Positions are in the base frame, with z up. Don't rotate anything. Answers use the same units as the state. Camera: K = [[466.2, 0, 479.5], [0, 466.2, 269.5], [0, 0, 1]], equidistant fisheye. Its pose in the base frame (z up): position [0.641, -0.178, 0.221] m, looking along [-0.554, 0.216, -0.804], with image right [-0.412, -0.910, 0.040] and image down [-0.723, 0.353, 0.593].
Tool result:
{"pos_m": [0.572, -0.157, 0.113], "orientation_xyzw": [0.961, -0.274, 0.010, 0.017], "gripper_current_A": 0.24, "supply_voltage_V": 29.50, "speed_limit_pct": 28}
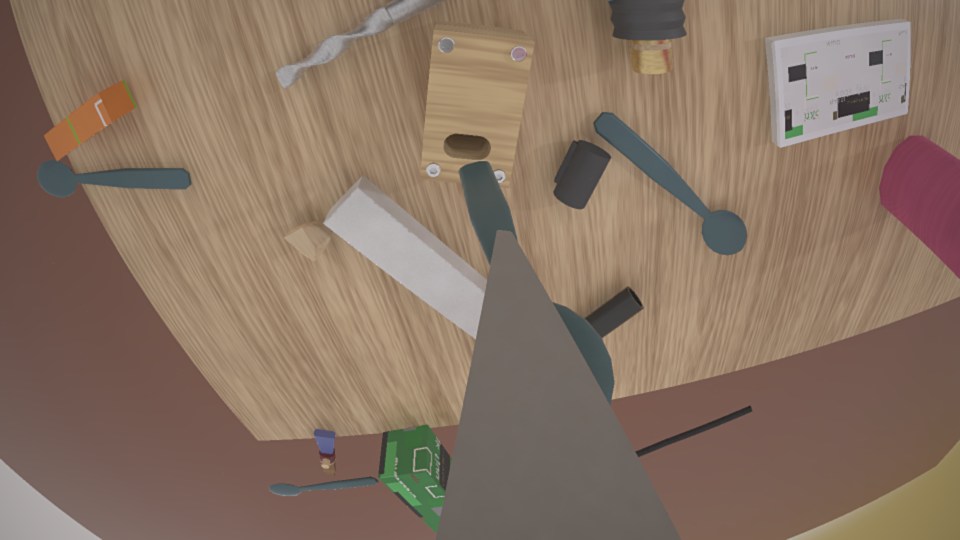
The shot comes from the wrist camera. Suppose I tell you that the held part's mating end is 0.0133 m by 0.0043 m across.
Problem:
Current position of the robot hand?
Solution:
[0.572, -0.157, 0.113]
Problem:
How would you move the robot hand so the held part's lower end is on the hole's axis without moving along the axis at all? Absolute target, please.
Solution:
[0.578, -0.157, 0.113]
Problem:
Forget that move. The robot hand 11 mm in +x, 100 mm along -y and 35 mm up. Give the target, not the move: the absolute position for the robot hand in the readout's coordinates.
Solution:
[0.583, -0.257, 0.148]
